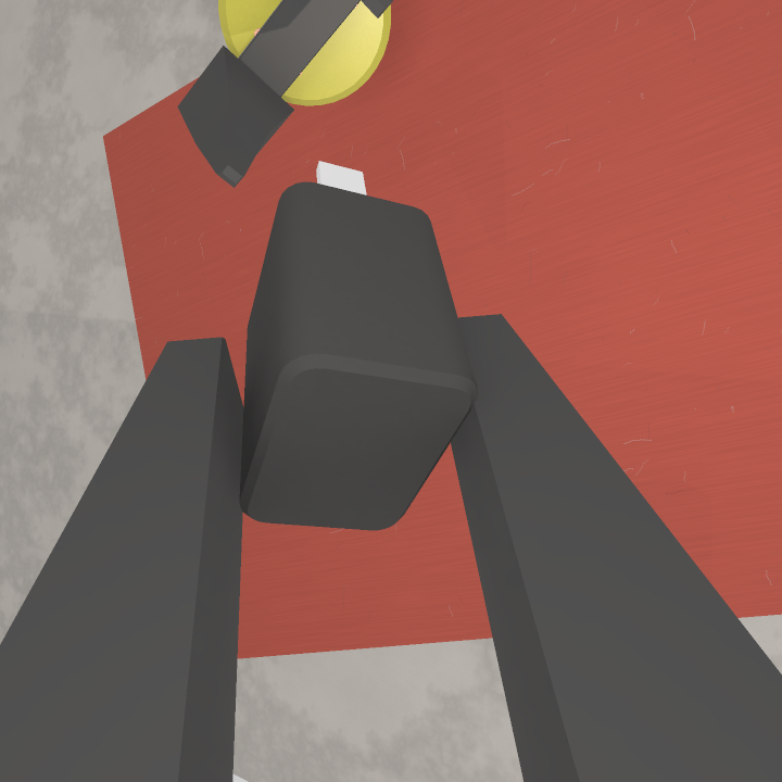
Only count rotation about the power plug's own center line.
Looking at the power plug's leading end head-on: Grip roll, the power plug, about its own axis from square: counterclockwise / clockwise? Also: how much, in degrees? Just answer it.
20 deg counterclockwise
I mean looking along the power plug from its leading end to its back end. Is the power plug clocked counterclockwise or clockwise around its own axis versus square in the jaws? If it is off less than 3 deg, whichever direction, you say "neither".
counterclockwise
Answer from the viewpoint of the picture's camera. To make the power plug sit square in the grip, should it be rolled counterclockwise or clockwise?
counterclockwise
